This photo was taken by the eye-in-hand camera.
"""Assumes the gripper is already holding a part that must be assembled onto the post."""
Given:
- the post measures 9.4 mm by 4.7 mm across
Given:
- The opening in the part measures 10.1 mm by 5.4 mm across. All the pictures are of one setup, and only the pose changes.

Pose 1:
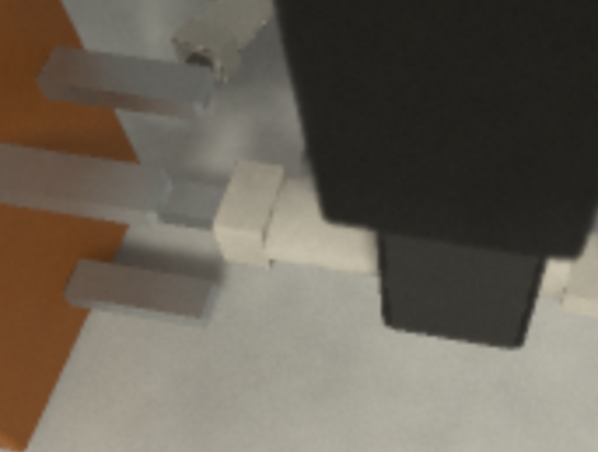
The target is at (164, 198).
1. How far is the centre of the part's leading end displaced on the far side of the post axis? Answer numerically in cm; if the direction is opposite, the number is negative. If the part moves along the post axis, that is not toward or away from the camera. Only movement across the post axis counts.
0.00
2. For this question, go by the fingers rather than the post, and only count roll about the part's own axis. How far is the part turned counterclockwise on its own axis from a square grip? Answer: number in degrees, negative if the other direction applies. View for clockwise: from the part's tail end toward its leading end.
0
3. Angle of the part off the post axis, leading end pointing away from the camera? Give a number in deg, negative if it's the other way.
0
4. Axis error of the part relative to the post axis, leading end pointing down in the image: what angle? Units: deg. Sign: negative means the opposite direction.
0
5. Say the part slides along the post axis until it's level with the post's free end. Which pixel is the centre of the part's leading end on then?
(164, 198)

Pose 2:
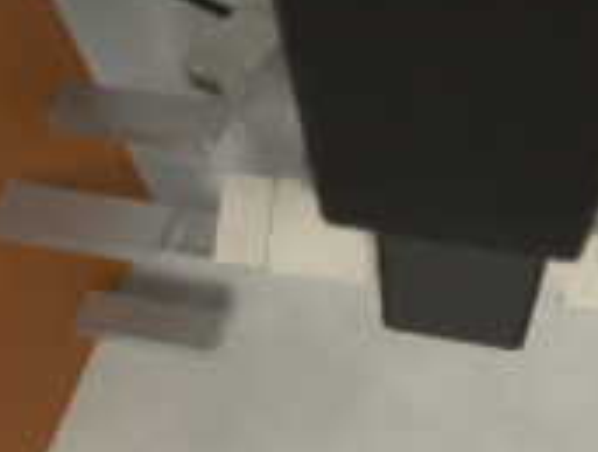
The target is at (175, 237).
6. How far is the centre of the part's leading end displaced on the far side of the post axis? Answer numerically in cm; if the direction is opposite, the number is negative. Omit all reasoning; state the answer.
-0.04
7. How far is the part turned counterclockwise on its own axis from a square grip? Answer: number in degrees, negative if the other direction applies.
31
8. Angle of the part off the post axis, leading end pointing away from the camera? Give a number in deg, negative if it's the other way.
-1
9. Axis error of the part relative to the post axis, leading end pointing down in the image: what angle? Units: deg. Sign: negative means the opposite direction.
2
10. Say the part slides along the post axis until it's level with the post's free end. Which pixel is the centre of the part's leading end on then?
(178, 211)

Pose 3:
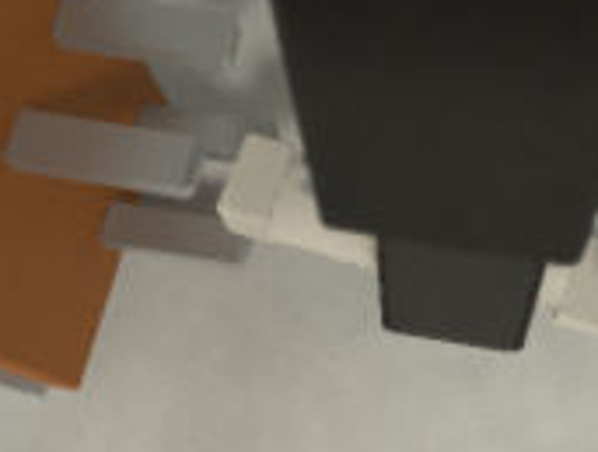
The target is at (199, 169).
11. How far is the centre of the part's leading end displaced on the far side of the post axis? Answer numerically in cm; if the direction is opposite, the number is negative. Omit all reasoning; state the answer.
0.23
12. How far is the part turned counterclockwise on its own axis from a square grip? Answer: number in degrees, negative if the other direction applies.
11
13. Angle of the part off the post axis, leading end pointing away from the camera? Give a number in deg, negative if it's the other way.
2
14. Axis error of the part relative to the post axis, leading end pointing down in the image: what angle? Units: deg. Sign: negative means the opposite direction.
-6
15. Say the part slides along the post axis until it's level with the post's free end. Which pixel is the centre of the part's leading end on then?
(203, 176)

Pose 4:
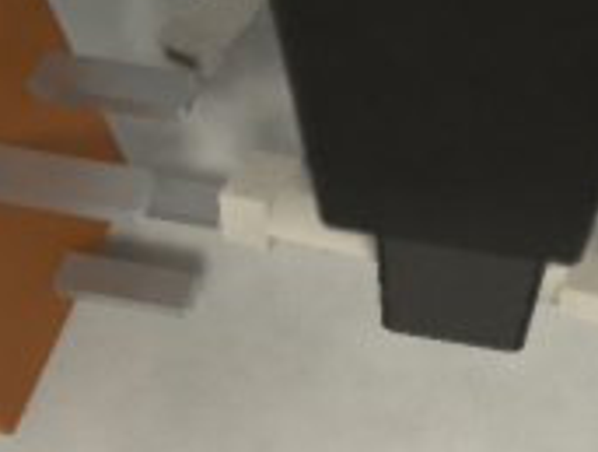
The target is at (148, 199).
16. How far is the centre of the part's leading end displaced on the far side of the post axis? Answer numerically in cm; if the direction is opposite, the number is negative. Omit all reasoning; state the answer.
-0.56
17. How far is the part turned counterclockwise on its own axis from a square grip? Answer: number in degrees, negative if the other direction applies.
-18
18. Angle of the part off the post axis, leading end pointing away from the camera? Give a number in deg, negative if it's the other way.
5
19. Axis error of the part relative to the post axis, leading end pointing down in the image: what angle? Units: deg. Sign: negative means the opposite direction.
-3
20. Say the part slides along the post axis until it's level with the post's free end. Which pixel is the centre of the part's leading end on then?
(138, 176)

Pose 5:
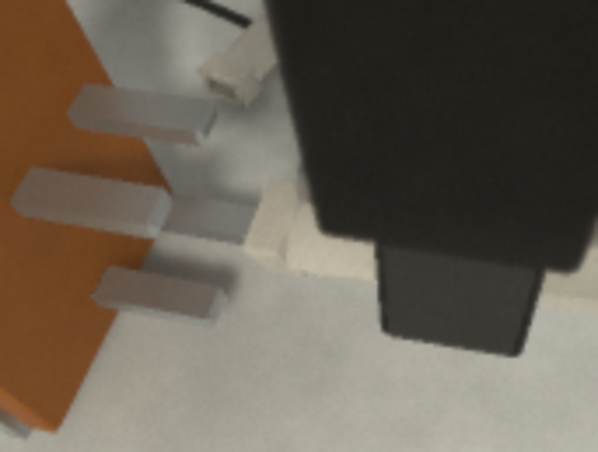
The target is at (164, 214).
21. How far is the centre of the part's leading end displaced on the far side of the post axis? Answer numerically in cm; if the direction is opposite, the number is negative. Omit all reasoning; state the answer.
-0.16
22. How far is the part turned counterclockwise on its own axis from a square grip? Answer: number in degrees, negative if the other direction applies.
9
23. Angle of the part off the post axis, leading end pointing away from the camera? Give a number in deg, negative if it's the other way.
18
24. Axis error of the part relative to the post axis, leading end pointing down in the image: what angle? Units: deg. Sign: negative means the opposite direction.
3
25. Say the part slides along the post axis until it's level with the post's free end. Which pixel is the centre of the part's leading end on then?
(161, 208)

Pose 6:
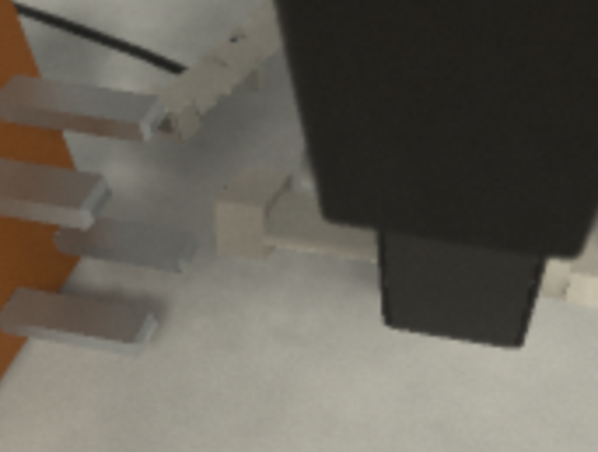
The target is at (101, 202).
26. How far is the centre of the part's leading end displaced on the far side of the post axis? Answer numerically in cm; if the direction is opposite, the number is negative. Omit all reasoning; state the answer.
-0.25
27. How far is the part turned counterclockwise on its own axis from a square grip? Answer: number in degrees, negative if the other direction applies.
-28
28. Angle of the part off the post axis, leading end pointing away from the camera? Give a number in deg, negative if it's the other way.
0
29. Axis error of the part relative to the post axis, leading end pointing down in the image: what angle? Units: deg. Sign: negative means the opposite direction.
0
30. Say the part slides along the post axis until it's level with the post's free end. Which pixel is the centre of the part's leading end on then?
(96, 186)

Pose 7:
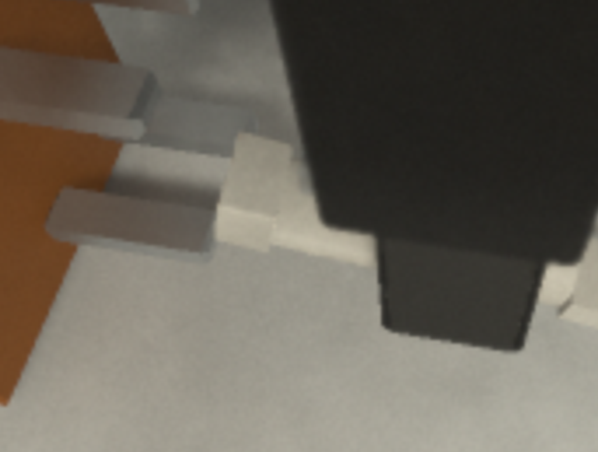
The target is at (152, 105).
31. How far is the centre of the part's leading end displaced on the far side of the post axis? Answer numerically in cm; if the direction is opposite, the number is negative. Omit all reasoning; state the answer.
0.83
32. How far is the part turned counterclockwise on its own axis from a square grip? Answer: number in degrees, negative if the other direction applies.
-1
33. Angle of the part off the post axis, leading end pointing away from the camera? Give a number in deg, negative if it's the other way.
-15
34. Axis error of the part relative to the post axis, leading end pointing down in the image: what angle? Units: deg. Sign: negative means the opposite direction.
-6
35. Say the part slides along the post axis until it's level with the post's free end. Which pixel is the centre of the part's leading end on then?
(170, 176)

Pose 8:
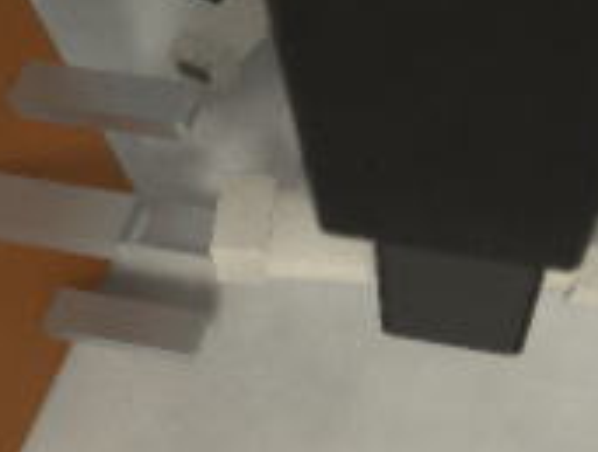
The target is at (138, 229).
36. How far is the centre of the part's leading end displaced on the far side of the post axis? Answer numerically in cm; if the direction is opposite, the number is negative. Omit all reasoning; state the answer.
0.43
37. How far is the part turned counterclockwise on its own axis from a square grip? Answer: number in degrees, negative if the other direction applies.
1
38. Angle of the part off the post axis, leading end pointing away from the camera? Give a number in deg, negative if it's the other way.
-13
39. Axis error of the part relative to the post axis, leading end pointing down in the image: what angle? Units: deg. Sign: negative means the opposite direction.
5
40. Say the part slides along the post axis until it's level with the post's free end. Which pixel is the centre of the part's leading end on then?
(154, 216)
